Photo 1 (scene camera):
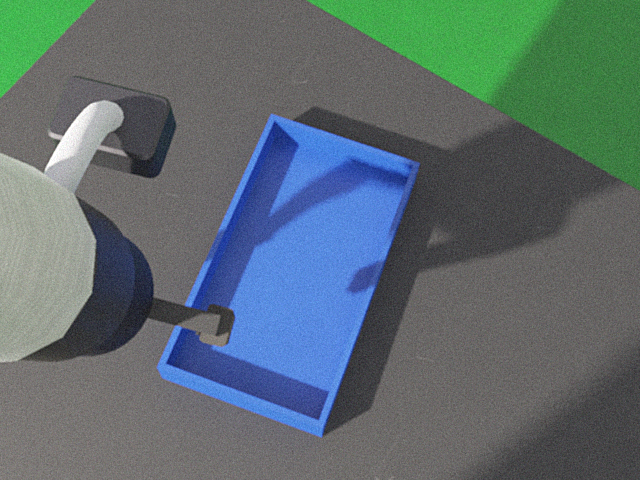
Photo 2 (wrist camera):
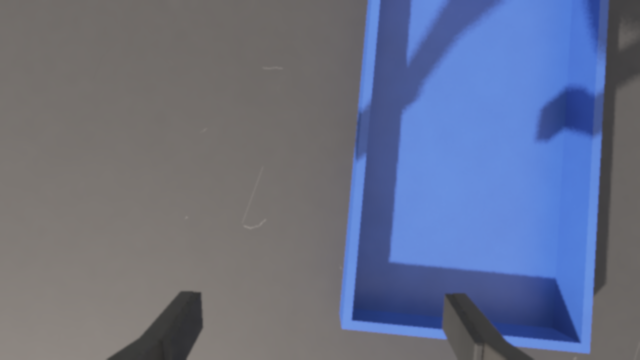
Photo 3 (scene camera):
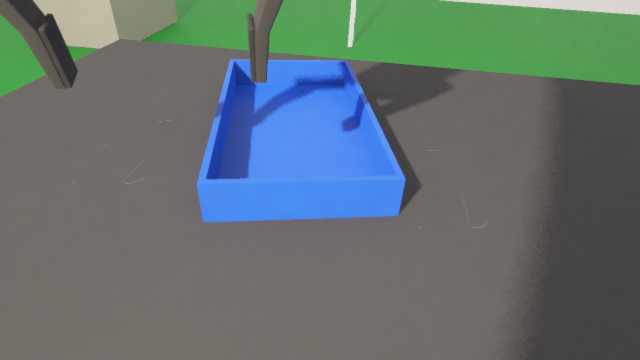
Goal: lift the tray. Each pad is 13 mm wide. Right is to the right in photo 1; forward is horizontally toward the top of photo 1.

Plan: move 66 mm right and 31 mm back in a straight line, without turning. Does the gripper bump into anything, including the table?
No.
